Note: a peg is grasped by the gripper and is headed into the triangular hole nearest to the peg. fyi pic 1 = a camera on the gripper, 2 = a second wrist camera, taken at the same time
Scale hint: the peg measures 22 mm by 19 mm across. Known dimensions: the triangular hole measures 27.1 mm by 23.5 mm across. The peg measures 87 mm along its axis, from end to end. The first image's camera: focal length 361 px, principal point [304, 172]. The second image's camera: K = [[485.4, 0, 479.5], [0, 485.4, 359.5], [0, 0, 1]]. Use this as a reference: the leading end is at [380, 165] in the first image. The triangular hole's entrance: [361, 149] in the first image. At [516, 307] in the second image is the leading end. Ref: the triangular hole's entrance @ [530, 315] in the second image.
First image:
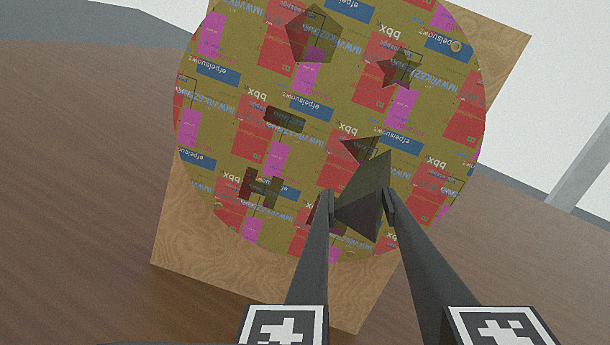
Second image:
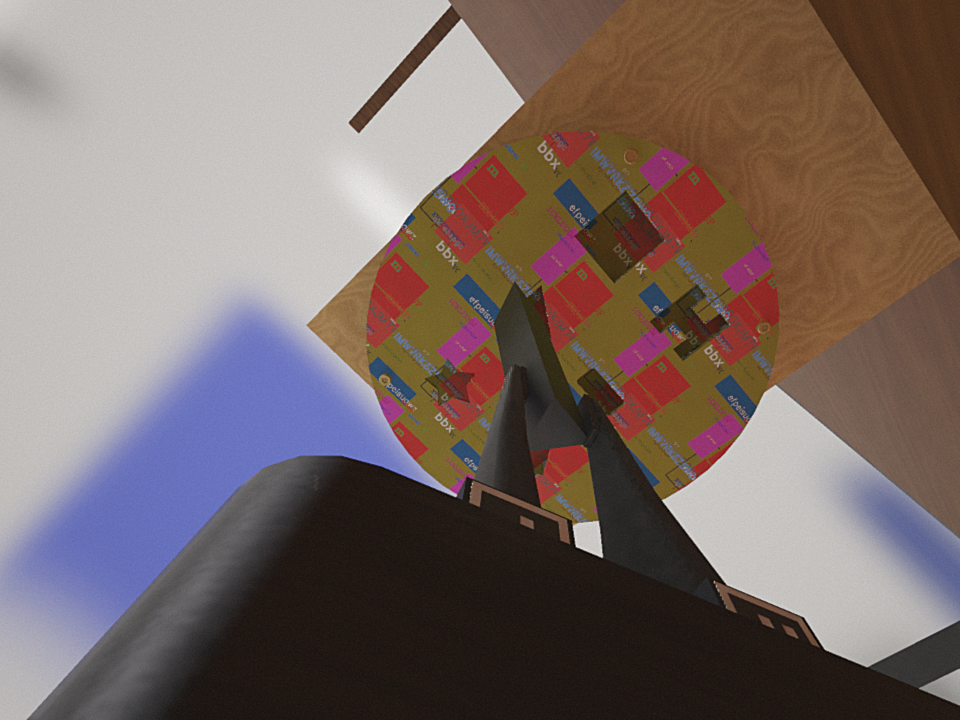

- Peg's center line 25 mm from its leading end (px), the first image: [375, 176]
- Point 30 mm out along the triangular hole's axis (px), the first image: [364, 166]
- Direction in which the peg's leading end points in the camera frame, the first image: [0.29, -0.24, 0.93]
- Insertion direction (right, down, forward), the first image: [0.09, -0.39, 0.92]
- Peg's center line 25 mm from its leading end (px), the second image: [524, 333]
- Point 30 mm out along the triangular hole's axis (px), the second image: [534, 331]
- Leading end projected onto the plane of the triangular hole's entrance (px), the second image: [515, 298]
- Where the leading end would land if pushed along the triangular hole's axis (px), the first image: [377, 155]
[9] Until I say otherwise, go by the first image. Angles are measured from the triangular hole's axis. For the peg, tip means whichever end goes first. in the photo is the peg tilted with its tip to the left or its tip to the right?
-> right
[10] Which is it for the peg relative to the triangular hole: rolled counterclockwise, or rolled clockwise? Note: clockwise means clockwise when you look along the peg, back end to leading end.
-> Counterclockwise
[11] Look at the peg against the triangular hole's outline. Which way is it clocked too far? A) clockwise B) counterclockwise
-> B
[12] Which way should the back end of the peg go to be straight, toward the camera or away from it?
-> Away from the camera, by 10.6°.
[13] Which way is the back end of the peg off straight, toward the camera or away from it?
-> Toward the camera, by 10.6°.
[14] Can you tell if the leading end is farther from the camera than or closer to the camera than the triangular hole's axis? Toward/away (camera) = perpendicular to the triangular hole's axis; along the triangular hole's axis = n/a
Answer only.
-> Farther
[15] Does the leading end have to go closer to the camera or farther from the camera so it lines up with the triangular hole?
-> Closer
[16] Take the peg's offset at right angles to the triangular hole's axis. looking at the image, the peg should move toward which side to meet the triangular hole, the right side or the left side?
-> the left side
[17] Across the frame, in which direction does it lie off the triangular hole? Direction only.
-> right
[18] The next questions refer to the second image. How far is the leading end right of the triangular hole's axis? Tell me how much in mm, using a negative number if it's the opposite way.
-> -7.6
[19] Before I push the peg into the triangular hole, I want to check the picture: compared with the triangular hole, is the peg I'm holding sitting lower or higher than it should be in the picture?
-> higher
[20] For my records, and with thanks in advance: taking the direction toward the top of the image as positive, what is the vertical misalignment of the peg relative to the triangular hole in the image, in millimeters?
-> +8.2 mm
